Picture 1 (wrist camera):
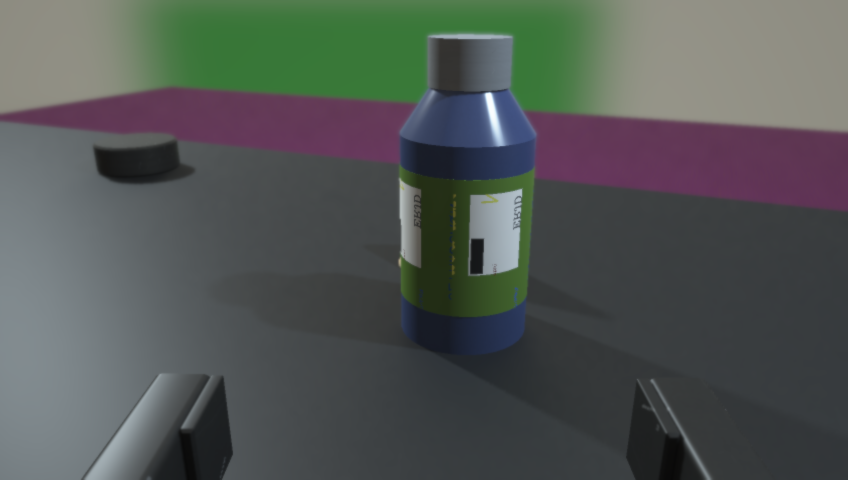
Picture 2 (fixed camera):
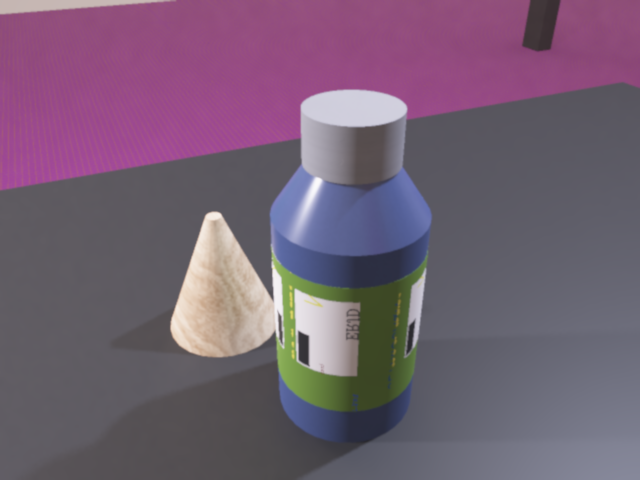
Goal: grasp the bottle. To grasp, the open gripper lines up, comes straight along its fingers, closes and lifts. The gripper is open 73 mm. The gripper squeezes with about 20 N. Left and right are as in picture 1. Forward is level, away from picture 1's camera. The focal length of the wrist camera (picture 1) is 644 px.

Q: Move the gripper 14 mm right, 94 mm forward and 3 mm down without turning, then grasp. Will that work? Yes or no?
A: No

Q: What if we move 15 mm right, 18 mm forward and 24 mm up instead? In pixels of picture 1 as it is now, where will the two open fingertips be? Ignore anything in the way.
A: [320, 255] and [696, 257]

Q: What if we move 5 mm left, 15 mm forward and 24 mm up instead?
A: [214, 260] and [597, 263]
